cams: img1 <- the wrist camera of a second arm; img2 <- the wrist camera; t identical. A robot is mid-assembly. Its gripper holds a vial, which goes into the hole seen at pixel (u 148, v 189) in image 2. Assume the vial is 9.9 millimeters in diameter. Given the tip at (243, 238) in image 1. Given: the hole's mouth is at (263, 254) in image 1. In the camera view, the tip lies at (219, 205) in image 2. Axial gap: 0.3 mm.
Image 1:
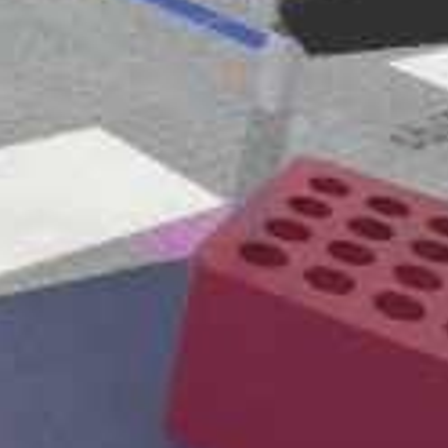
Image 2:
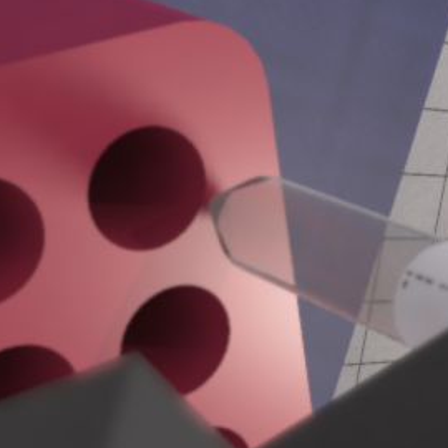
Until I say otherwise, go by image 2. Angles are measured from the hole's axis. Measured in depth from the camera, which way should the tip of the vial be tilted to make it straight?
Toward the camera
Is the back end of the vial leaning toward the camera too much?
Yes
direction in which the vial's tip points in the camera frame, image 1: [-0.15, 0.90, 0.42]
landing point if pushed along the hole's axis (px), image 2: (217, 205)
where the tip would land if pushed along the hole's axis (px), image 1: (243, 238)
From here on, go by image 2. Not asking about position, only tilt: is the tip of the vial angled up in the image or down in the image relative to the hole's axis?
down
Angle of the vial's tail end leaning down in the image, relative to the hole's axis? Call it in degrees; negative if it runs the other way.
-1.8
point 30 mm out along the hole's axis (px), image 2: (330, 280)
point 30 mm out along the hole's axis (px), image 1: (286, 143)
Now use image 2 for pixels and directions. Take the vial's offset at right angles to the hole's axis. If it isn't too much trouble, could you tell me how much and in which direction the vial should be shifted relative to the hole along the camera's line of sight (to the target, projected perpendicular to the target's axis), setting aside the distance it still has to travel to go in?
8 mm toward the camera
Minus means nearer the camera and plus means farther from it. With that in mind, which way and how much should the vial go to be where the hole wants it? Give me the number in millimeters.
-8 mm
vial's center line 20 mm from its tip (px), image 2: (325, 250)
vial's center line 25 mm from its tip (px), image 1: (263, 151)
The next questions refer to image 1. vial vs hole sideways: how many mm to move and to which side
6 mm, right
